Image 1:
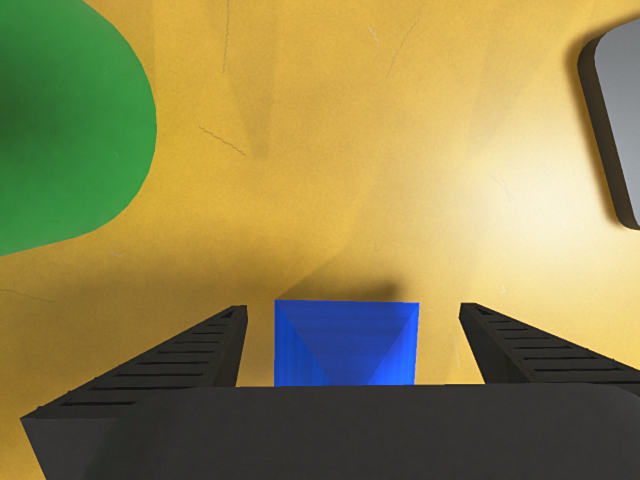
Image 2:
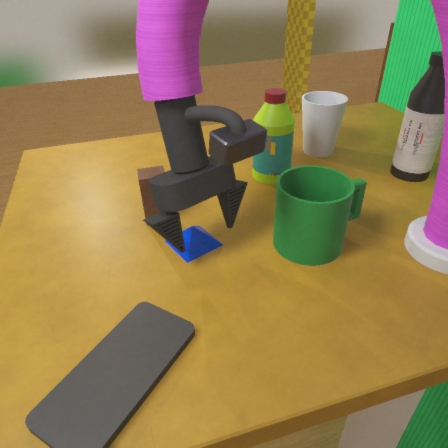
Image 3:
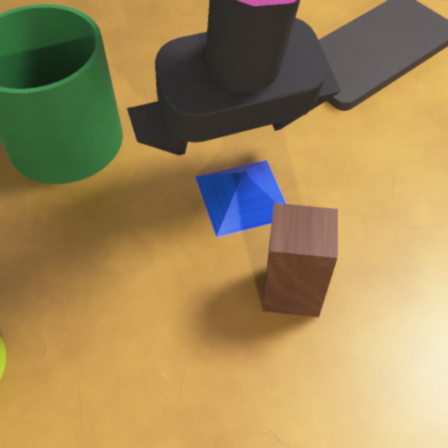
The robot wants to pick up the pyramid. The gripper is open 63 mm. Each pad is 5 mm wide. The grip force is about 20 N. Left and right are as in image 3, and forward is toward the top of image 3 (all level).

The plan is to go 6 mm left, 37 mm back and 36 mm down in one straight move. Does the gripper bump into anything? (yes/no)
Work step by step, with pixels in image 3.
Path of the gripper's tip: [229, 138] to [220, 214]
Height above the table: 25 mm to -11 mm
After 29 mm, a finger hits the pyramid at [269, 174].
Answer: yes
